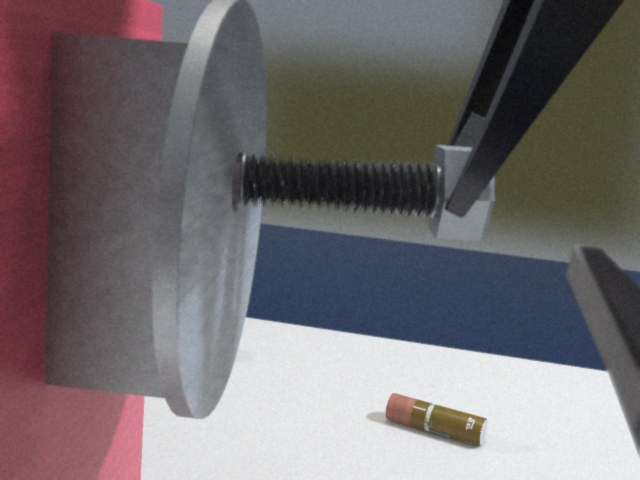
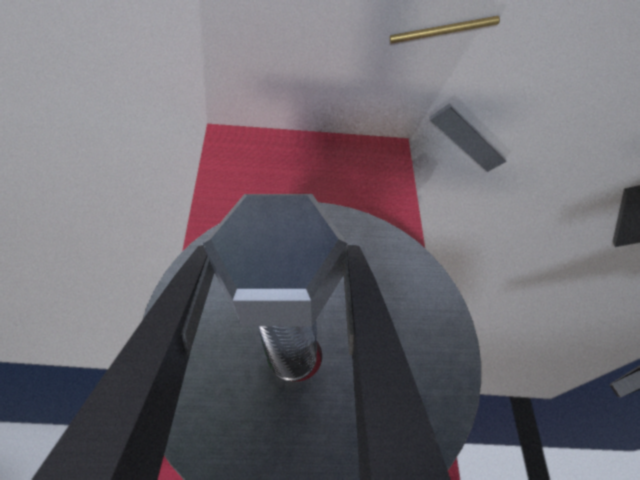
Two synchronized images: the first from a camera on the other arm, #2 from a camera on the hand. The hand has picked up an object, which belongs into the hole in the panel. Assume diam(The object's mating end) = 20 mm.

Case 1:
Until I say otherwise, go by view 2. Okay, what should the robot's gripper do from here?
Tilt the object's tail end 5.4° to the right and 2.1° further from the camera, pivoting on its leading end. Move the object 1.5 mm to the right and 1.4 mm further from the camera. Then slide it straight in.
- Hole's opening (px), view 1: (238,182)
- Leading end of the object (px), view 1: (242,178)
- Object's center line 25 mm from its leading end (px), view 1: (312,183)
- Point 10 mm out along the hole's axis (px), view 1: (265,185)
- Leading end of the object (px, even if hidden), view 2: (292,357)
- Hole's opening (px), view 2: (296,355)
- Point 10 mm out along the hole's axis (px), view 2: (297,345)
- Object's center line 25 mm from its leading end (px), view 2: (288,333)
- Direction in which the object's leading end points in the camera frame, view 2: [0.00, 0.54, 0.84]
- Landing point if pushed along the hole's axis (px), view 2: (292,357)
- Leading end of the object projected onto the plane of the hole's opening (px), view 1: (239,178)
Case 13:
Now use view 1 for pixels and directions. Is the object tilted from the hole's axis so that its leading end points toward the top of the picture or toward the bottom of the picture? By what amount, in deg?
2.2° down
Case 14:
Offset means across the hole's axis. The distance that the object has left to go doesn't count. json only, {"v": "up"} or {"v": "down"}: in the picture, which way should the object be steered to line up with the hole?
{"v": "down"}
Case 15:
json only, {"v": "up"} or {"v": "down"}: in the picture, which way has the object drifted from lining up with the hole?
{"v": "up"}
